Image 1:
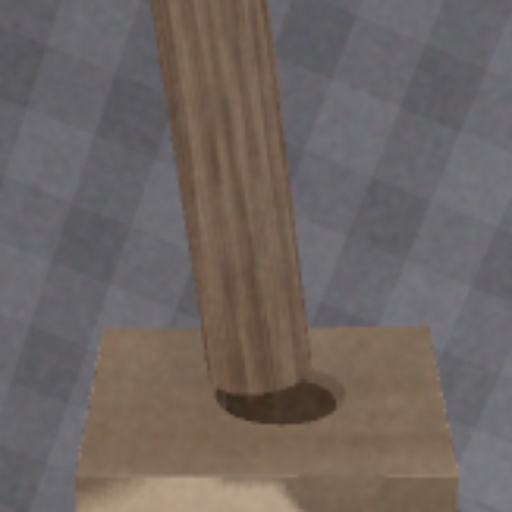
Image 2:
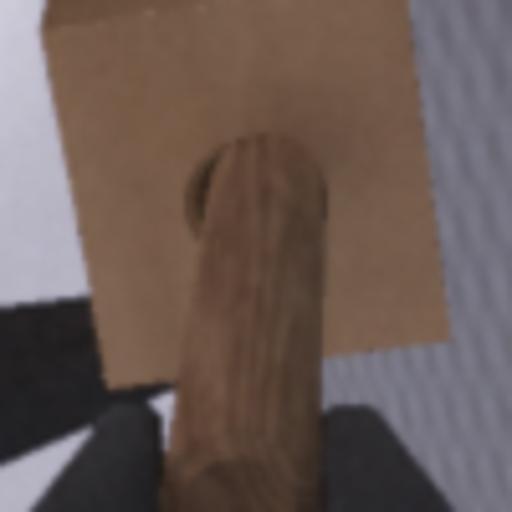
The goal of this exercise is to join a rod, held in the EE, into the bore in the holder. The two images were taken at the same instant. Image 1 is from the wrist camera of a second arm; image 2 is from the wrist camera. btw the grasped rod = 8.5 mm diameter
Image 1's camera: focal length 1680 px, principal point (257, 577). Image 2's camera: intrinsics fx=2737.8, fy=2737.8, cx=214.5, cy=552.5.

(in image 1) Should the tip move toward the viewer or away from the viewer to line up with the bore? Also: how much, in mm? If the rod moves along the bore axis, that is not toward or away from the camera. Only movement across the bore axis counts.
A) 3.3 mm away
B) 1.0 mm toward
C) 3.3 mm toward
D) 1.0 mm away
B
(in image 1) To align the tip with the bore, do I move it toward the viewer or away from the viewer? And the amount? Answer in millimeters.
Toward, 1.0 mm
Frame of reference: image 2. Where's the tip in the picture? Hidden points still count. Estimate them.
(267, 185)
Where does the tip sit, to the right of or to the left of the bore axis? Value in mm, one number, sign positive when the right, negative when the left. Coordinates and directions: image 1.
-1.5
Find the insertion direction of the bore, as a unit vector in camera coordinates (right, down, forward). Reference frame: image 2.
[0.01, -0.48, 0.88]
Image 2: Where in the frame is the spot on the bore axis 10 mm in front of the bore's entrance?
(257, 256)
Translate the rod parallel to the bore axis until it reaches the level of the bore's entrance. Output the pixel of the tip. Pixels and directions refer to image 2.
(267, 183)
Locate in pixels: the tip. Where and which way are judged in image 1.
(262, 382)
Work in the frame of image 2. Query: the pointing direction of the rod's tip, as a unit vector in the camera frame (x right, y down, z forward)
[0.04, -0.38, 0.93]
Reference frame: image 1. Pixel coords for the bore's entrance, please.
(280, 394)
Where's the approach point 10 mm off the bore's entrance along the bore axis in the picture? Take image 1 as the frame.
(281, 279)
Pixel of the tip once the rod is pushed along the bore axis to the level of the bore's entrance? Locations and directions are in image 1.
(262, 388)
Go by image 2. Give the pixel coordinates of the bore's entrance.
(256, 204)
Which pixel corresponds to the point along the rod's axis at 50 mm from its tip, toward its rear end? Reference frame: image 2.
(247, 407)
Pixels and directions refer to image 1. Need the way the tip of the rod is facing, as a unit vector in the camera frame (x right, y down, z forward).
[0.12, 0.83, 0.55]
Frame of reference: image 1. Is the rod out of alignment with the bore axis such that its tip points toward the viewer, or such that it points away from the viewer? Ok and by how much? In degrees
Away, 1°
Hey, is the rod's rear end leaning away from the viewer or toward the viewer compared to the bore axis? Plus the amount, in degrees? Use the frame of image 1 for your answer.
Toward, 1°
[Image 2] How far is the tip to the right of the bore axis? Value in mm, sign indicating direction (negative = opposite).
+0.8
